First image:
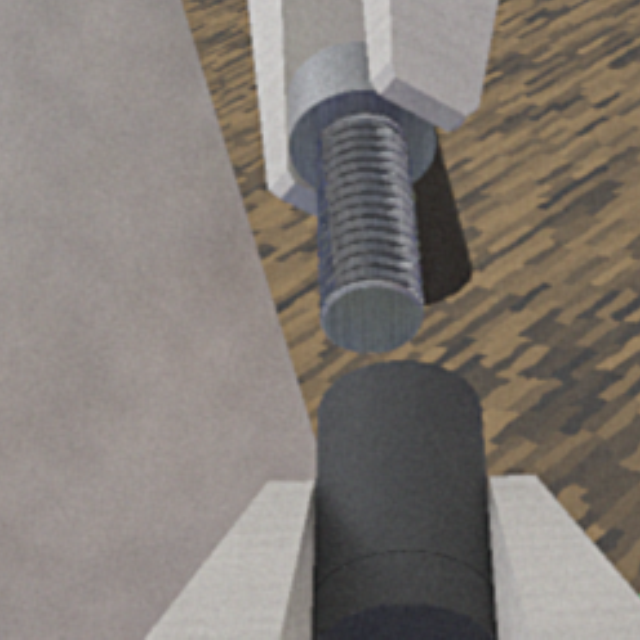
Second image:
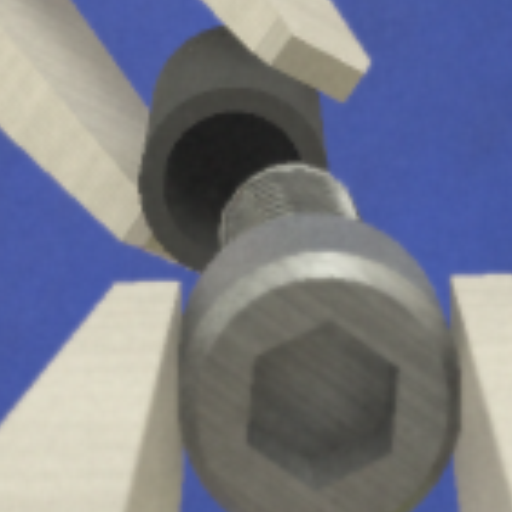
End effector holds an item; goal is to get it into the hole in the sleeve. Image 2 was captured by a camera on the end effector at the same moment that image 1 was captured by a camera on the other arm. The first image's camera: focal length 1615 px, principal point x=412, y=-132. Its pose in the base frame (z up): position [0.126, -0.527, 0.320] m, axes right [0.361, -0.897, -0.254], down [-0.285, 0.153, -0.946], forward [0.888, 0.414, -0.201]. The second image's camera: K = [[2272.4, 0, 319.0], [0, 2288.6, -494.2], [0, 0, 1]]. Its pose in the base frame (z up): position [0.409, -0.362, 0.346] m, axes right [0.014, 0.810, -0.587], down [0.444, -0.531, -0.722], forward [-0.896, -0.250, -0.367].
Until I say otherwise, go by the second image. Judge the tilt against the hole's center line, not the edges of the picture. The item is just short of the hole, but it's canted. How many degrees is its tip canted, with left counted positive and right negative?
+2.0°
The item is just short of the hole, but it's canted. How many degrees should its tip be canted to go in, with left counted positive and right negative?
-2.0°
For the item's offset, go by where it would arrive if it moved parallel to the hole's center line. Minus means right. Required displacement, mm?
4.7 mm
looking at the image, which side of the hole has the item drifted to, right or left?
right
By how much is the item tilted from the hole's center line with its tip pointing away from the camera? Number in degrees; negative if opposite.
+1.5
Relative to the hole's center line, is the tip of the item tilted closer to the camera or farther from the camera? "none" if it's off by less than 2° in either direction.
none
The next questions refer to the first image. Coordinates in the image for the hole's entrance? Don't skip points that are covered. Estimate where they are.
x=400, y=414
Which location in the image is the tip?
x=372, y=320
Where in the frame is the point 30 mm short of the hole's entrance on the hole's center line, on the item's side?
x=395, y=202
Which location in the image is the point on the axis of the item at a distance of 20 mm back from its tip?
x=365, y=193
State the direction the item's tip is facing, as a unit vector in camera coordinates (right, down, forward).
[0.07, 0.54, -0.84]
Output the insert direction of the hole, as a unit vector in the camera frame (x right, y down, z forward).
[0.02, 0.55, -0.83]
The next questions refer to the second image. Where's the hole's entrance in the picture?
x=234, y=183
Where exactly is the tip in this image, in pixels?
x=291, y=235
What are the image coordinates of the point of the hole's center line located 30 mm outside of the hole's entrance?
x=231, y=297
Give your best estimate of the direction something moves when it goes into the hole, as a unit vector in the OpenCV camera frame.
[-0.03, 0.01, 1.00]
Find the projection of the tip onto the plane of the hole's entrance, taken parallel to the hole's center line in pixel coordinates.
x=287, y=181
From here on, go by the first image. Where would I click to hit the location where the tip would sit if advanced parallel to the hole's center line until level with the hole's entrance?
x=372, y=438
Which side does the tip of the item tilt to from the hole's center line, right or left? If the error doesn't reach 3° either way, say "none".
none
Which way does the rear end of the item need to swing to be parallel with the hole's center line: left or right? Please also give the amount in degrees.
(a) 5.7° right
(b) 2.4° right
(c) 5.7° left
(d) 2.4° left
b
